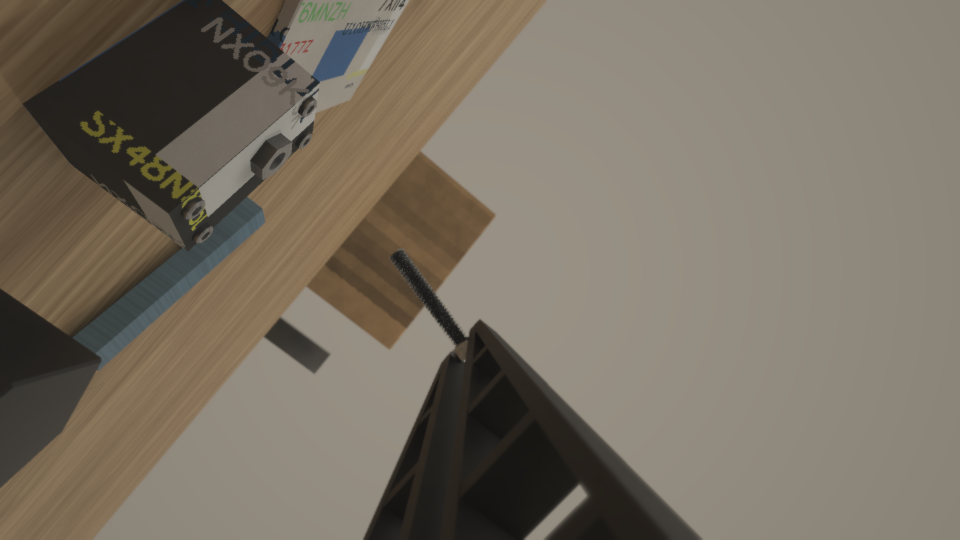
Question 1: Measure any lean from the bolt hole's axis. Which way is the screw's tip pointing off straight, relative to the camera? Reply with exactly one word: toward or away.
away
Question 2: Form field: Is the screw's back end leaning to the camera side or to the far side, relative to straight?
The back end leans 15° to the camera side.
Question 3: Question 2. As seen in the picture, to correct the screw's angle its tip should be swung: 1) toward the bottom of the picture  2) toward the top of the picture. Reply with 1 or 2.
1
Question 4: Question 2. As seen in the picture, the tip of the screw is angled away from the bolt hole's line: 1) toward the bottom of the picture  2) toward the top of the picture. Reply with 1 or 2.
2
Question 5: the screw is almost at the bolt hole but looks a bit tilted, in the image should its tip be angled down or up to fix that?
its tip should be angled down.
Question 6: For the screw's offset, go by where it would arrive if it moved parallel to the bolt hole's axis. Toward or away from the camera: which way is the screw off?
Toward the camera
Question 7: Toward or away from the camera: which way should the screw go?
Away from the camera
